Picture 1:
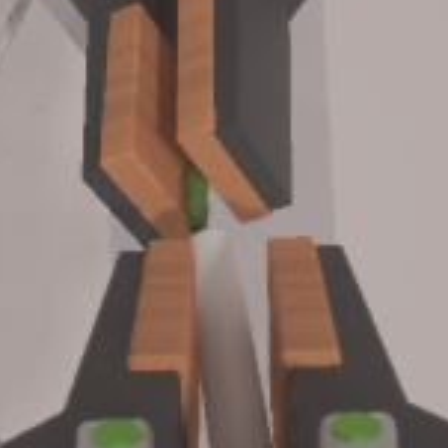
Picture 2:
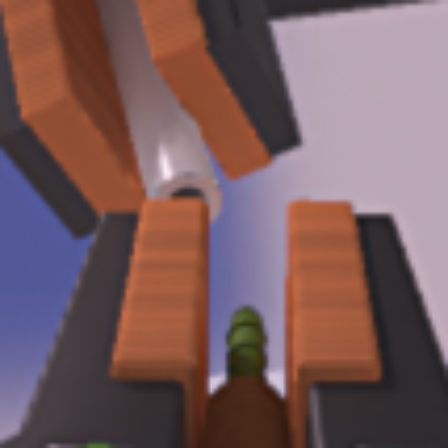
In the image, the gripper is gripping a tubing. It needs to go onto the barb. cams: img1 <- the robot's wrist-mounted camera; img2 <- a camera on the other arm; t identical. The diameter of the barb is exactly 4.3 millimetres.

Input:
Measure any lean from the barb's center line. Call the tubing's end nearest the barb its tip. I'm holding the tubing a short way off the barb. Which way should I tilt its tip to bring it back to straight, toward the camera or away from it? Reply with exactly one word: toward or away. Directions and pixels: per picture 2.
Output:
toward
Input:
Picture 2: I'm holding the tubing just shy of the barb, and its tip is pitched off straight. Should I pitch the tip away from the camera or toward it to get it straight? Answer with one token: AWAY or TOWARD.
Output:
TOWARD
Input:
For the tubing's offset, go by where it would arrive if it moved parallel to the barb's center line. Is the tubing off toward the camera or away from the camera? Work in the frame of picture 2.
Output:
toward the camera
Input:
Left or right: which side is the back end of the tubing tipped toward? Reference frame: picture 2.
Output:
Left
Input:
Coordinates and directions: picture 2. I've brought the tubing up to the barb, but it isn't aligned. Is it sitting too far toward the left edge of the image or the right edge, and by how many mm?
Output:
The left edge, 7 mm
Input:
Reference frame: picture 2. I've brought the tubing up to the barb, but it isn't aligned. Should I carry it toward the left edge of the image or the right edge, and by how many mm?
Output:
The right edge, 7 mm
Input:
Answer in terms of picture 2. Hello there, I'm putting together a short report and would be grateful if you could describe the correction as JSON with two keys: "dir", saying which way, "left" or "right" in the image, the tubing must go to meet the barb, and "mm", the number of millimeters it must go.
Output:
{"dir": "right", "mm": 7}
